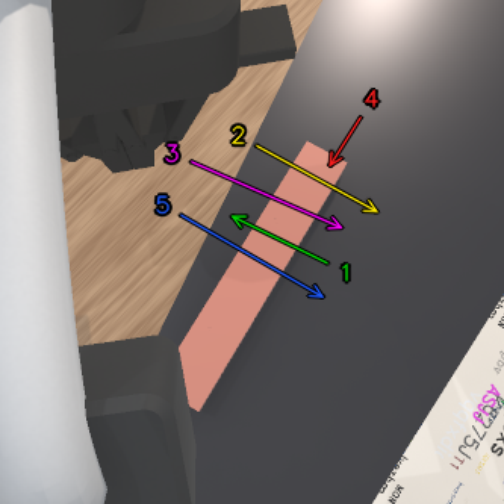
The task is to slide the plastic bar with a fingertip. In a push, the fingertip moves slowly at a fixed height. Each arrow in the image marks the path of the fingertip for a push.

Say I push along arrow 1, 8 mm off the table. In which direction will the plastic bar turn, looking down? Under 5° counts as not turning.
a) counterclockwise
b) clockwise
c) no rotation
a

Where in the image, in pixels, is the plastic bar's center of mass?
[255, 271]

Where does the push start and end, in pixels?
From [327, 263] to [232, 216]
